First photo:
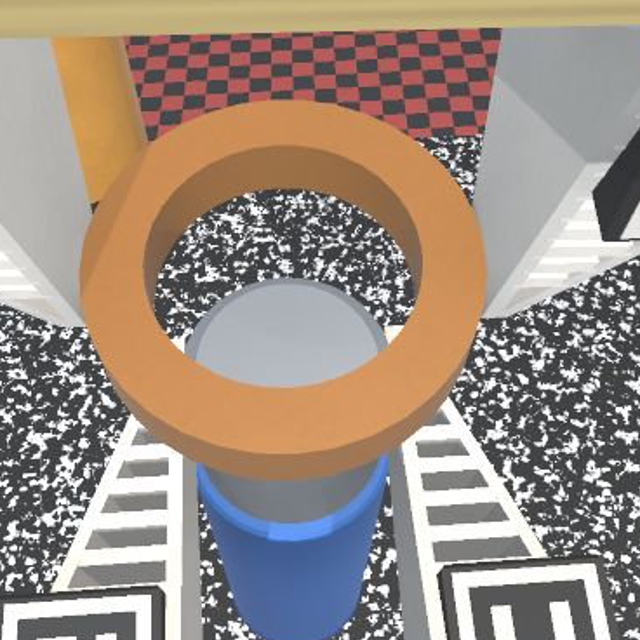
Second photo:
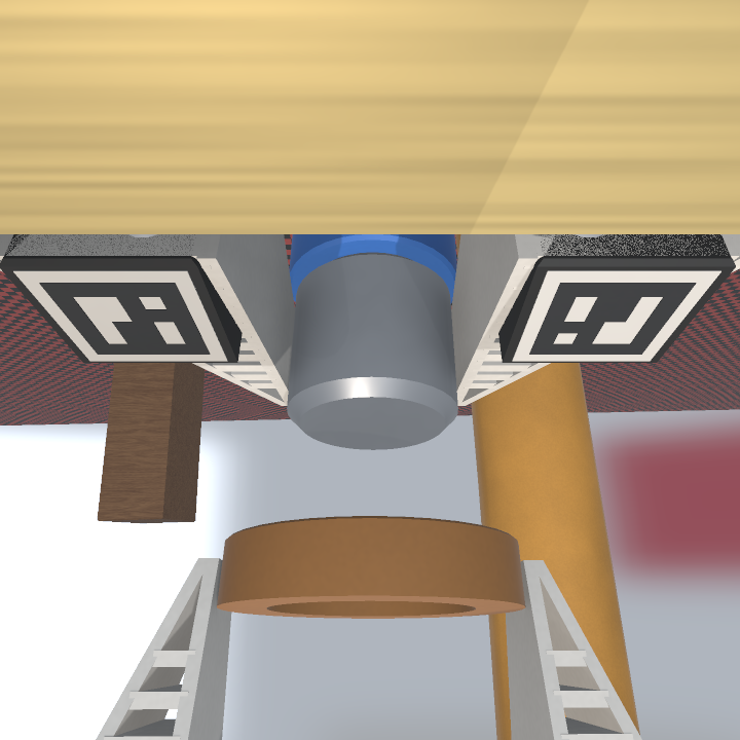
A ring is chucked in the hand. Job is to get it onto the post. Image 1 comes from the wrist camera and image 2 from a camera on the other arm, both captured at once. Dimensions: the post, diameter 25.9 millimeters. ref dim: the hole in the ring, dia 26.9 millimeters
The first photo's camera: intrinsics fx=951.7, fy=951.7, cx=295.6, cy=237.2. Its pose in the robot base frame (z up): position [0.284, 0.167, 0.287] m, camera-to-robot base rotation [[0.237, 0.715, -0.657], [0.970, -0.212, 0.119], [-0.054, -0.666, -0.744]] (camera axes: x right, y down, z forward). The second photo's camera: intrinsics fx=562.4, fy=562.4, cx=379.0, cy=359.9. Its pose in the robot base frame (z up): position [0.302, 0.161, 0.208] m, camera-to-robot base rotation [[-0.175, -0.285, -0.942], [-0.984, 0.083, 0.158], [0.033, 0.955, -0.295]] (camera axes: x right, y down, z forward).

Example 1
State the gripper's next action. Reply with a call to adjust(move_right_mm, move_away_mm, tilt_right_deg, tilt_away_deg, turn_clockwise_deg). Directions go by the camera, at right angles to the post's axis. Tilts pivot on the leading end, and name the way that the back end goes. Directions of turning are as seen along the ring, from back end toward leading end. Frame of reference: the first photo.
adjust(0.0, 0.0, 0, 0, 0)
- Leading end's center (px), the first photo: (284, 295)
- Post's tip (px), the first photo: (287, 364)
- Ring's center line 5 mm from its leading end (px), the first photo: (283, 271)
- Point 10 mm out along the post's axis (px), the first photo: (285, 327)
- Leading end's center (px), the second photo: (371, 546)
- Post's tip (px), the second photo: (372, 426)
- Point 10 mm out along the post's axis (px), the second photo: (372, 492)
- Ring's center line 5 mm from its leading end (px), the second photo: (371, 586)
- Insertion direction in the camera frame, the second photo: [0.00, -0.89, 0.46]
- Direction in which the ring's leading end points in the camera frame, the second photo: [0.00, -0.89, 0.46]
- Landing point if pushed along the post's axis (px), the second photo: (372, 426)
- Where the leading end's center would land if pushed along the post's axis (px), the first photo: (287, 364)
